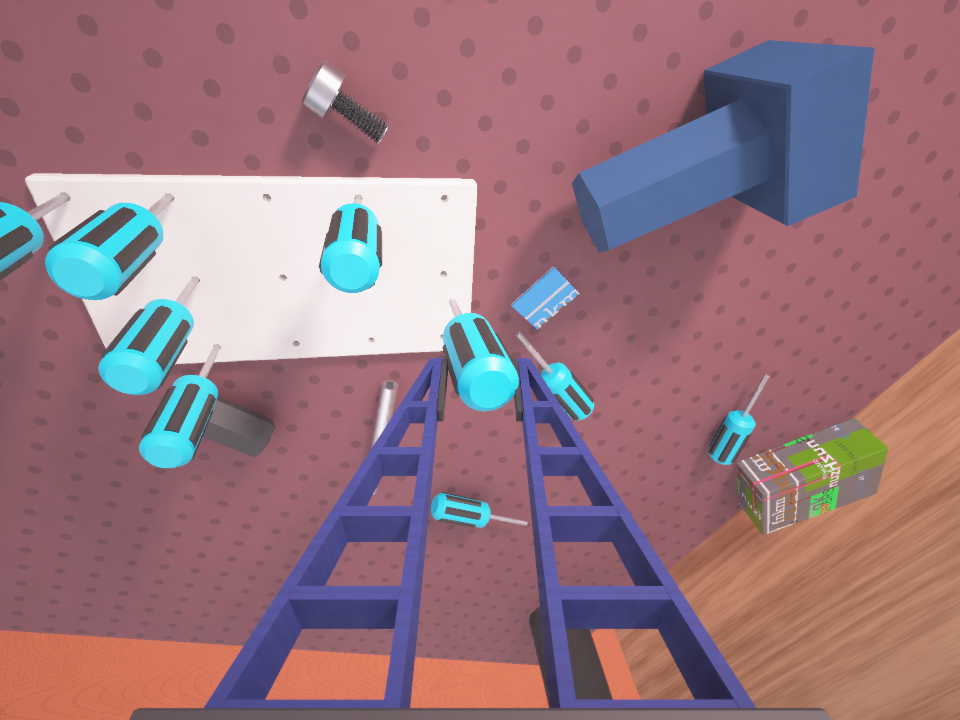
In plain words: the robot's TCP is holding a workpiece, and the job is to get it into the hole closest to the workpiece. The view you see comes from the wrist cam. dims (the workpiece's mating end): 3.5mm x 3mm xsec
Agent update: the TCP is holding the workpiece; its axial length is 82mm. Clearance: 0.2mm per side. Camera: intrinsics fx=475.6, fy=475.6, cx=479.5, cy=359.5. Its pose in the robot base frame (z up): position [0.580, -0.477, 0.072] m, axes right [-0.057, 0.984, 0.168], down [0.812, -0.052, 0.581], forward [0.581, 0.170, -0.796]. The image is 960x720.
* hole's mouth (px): x=443, y=274
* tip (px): x=452, y=301
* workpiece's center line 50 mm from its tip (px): x=471, y=346
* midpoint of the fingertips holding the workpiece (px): x=480, y=364
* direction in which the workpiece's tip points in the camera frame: [-0.19, -0.43, 0.88]
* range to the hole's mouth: 25.2 cm
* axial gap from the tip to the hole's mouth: 37.5 mm
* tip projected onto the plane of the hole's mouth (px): x=443, y=266
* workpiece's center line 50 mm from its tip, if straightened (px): x=468, y=366
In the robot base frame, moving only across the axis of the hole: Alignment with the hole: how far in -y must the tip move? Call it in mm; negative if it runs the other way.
-0.1
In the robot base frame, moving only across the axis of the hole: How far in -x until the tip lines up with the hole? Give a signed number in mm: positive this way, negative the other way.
-4.5
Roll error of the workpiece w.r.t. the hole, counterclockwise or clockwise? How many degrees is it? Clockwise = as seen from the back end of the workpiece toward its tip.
Hard to tell from this view: probably between 5.0° clockwise and 34.0° counterclockwise. A closer look or another angle would help.
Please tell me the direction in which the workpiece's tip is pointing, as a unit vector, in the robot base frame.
[0.17, -0.02, -0.99]
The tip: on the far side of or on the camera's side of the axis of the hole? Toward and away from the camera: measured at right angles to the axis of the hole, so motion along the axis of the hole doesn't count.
camera's side
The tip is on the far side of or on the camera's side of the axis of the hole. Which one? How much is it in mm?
camera's side, 4.4 mm
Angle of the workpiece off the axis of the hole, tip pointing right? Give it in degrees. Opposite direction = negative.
-3.3
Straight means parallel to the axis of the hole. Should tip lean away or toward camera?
toward
